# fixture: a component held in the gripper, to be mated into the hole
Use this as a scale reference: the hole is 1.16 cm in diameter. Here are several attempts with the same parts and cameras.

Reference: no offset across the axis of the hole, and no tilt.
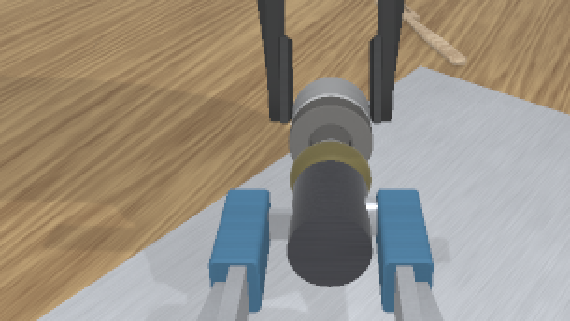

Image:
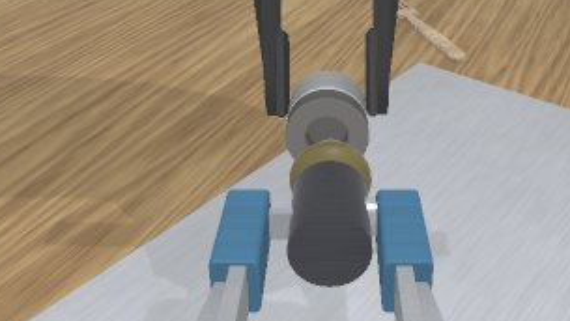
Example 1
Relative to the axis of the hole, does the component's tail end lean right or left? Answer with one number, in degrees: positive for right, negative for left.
0
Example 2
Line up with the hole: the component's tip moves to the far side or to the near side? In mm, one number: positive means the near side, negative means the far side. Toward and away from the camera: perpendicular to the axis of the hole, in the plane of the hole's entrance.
1.2
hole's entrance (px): [327, 137]
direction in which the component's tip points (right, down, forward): [0.00, -0.45, 0.89]

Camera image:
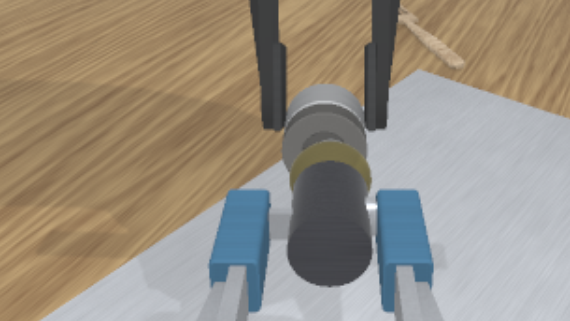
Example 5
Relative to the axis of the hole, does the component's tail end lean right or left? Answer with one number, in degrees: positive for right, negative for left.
0
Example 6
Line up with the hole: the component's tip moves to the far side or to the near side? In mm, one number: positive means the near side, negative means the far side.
-0.8
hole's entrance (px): [324, 152]
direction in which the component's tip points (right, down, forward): [0.00, -0.45, 0.89]

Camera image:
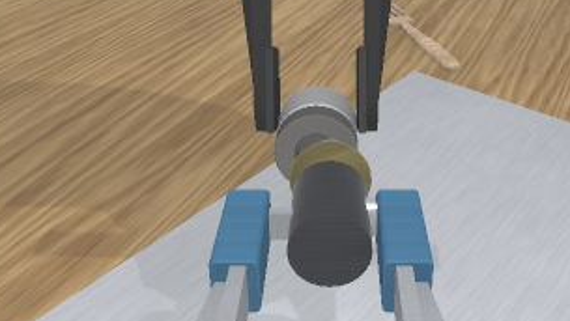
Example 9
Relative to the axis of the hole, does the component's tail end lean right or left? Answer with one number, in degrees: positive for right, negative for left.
0
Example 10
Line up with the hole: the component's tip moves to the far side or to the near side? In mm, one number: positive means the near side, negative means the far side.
-2.9
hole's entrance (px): [316, 154]
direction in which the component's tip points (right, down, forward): [0.00, -0.45, 0.89]

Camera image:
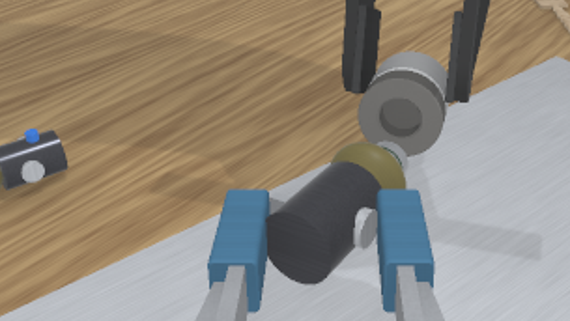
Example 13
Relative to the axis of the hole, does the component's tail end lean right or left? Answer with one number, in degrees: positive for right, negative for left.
-15
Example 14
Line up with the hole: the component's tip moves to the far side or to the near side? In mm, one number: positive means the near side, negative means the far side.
6.0
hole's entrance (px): [399, 119]
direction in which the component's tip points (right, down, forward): [0.51, -0.43, 0.74]

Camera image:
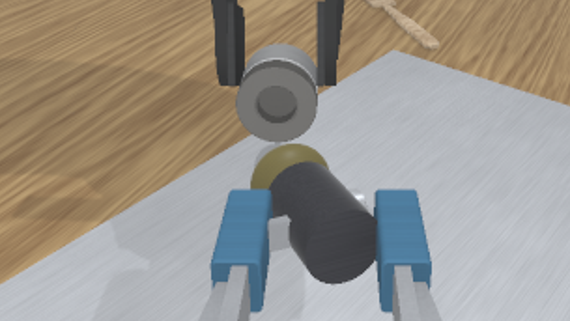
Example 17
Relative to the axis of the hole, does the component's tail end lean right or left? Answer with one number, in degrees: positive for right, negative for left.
23
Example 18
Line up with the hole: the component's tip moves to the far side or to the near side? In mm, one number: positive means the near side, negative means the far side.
6.5
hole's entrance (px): [276, 106]
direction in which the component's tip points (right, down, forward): [-0.41, -0.40, 0.82]

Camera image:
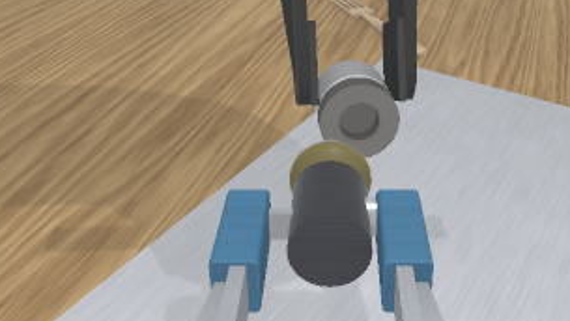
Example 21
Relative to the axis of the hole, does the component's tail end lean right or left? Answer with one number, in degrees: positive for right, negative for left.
-7
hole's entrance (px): [360, 123]
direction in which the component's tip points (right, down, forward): [0.00, -0.45, 0.89]

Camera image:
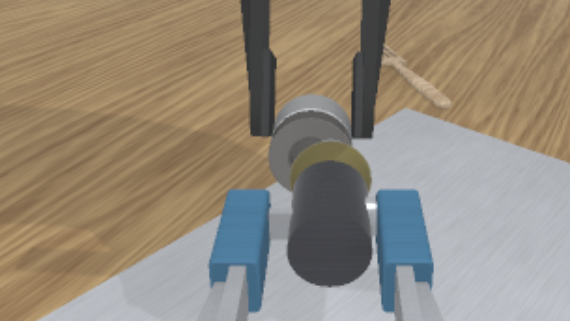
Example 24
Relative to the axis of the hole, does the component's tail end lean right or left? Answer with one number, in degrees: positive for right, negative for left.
0
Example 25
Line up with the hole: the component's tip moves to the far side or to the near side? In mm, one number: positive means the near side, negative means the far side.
-2.8
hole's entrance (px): [310, 158]
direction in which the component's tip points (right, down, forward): [0.00, -0.45, 0.89]
